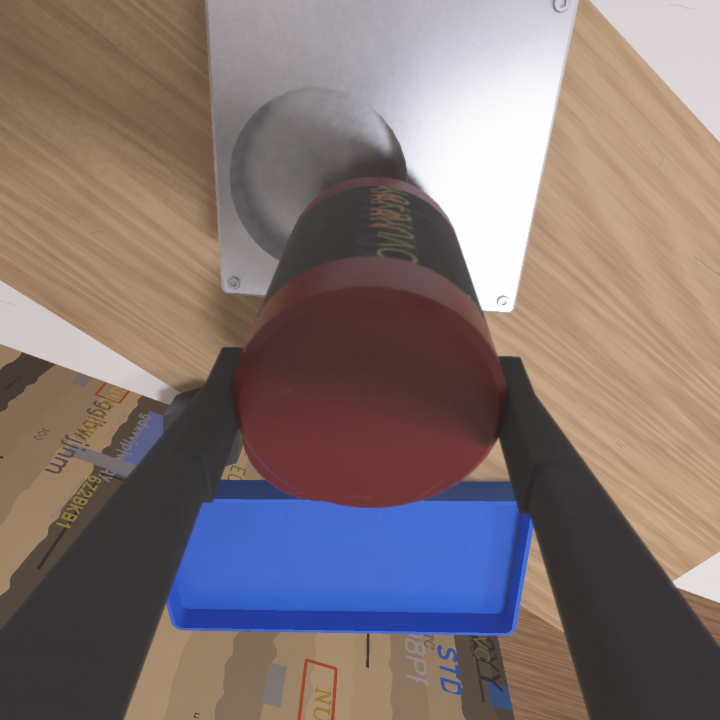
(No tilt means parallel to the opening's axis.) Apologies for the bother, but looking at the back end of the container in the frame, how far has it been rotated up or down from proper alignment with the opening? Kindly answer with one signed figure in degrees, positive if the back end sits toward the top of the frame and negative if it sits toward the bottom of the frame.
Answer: -4°

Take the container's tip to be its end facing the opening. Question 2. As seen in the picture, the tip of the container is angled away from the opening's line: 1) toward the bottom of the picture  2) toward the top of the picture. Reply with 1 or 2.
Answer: 2

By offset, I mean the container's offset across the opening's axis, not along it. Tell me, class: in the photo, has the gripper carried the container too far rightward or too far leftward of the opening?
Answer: It has carried it too far rightward.

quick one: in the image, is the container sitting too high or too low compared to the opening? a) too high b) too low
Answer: b
